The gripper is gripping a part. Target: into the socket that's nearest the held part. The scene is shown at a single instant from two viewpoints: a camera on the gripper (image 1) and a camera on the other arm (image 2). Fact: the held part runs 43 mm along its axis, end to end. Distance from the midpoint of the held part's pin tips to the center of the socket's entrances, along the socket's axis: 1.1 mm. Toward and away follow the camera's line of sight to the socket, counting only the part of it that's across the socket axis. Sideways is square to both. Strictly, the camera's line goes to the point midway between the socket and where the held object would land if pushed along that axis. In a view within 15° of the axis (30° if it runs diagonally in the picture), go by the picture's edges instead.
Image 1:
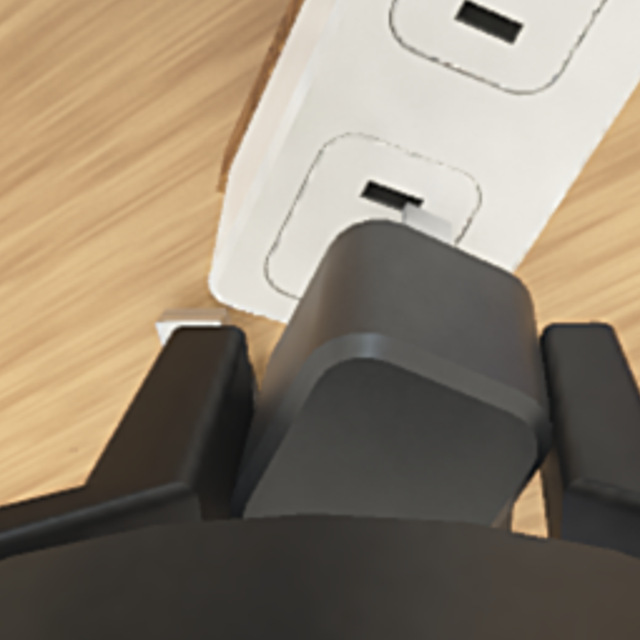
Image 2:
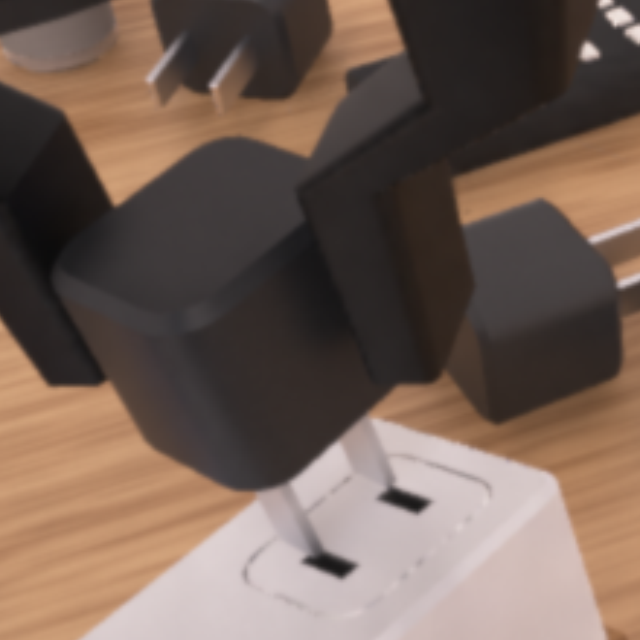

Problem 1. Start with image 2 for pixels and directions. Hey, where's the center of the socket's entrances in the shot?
[367, 531]
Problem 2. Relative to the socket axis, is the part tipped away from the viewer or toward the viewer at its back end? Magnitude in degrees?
Toward, 9°
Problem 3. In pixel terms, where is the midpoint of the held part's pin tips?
[340, 511]
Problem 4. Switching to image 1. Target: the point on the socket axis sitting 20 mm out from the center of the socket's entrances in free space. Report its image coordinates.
[373, 341]
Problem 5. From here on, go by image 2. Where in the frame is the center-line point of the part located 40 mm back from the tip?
[212, 244]
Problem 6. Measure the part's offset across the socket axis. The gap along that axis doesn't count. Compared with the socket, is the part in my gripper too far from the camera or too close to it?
It's too far from the camera.
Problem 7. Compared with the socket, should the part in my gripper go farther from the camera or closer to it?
It should go closer to the camera.
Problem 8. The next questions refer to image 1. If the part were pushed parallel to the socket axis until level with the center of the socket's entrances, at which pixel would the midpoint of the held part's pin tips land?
[404, 249]
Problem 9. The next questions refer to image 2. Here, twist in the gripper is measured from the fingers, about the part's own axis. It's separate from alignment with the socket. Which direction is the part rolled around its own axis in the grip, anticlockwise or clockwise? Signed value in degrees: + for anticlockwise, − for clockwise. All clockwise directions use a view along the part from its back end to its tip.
-28
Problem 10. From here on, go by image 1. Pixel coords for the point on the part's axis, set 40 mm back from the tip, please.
[389, 463]
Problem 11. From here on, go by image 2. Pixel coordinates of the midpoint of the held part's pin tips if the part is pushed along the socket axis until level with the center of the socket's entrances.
[343, 519]
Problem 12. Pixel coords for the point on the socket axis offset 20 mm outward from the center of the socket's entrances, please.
[308, 393]
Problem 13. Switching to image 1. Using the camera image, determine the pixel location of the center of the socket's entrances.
[371, 235]
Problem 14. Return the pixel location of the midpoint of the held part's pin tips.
[404, 255]
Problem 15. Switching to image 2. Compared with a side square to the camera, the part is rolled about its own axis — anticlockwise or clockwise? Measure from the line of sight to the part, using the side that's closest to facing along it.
Anticlockwise
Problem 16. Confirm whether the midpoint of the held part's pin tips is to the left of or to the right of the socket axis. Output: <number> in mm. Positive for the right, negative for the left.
-2.1
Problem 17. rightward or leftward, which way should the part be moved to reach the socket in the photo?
rightward
